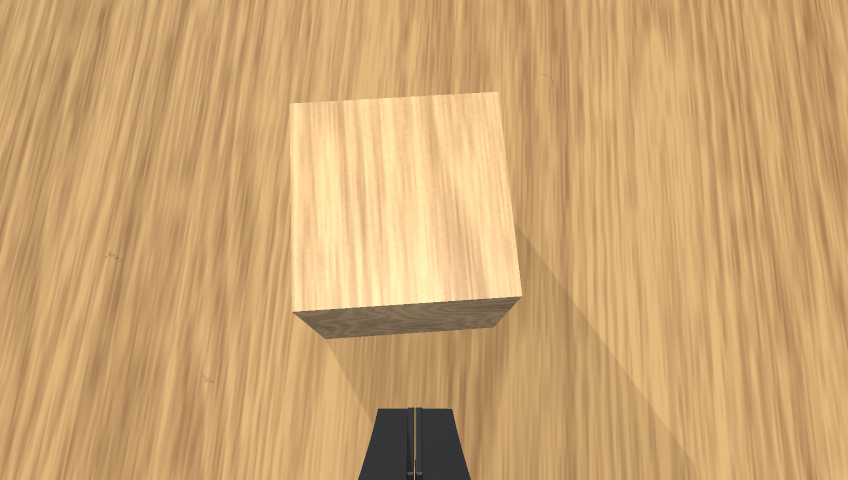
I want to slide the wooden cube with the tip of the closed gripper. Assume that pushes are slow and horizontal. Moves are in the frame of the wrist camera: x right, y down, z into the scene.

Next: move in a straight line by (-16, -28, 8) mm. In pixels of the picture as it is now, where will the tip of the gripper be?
(346, 292)

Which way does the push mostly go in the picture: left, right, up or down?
up

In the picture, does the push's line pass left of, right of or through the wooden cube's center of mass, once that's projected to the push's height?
Left of it

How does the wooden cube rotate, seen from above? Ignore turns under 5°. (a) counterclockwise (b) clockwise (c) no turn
b
